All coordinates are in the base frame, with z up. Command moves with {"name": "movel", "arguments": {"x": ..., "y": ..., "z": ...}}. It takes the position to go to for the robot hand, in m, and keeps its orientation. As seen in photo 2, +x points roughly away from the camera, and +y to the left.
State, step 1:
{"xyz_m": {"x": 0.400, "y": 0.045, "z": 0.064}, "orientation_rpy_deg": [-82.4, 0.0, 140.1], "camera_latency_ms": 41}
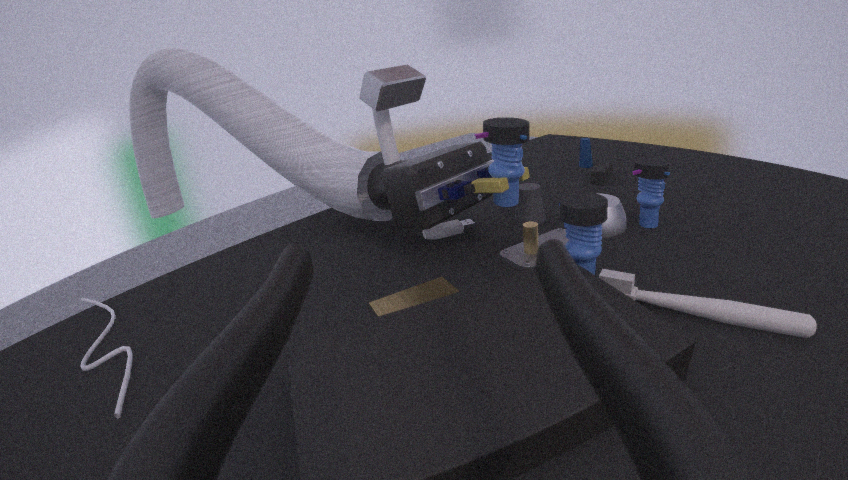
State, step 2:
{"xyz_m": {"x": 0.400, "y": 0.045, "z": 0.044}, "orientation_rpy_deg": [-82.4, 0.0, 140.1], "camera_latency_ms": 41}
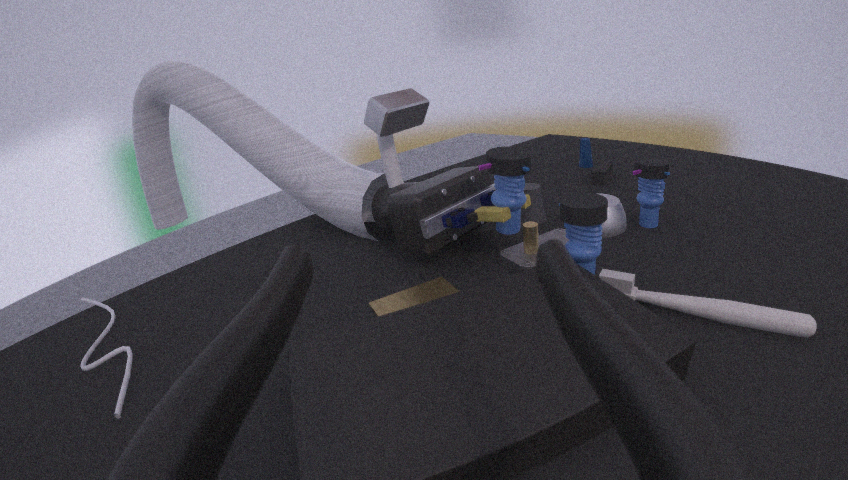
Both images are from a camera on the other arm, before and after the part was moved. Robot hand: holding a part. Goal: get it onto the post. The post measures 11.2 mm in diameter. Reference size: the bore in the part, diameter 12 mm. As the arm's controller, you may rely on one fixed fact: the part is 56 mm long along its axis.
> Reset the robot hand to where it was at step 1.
{"name": "movel", "arguments": {"x": 0.400, "y": 0.045, "z": 0.064}}
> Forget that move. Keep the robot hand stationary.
{"name": "movel", "arguments": {"x": 0.400, "y": 0.045, "z": 0.044}}
